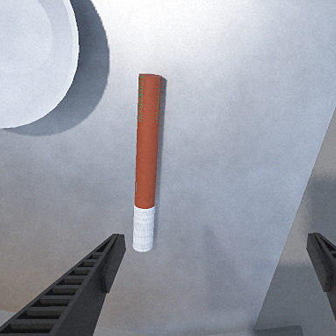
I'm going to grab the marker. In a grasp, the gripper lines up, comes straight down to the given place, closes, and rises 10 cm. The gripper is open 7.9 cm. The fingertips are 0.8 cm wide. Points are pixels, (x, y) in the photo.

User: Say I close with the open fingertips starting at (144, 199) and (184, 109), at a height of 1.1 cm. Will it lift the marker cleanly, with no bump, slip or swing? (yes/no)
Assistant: no
